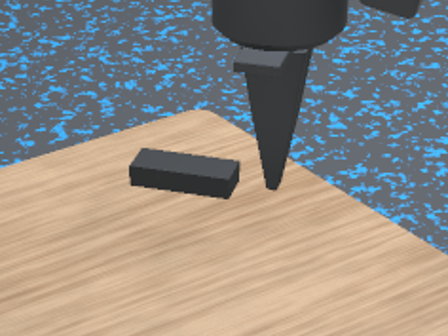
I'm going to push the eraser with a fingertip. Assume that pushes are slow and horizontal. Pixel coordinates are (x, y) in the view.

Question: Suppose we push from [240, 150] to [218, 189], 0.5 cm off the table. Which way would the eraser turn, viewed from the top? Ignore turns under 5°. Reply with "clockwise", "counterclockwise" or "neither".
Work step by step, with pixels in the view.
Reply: In the view, it goes mostly down.
The center of mass is at [184, 173].
The push's line passes right of the center of mass.
Pushing down, right of the center of mass, turns it clockwise.
Answer: clockwise
